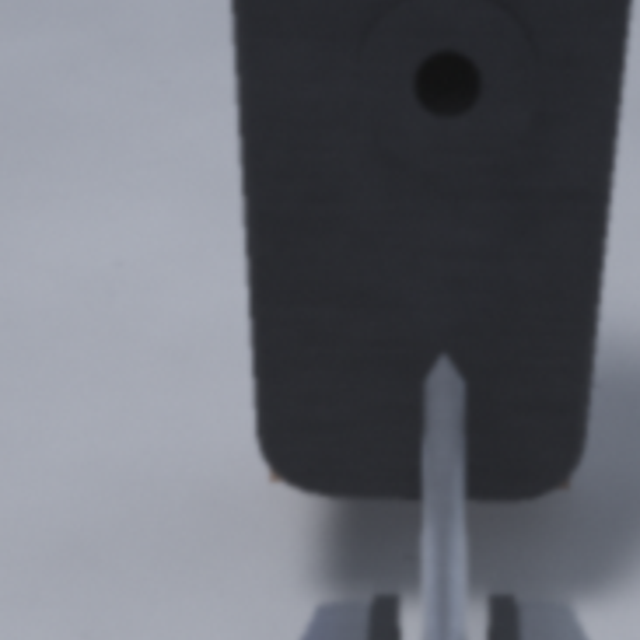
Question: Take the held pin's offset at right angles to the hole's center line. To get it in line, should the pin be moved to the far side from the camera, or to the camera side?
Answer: To the camera side, 29 mm.
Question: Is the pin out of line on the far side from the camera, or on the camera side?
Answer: On the far side from the camera, 29 mm.
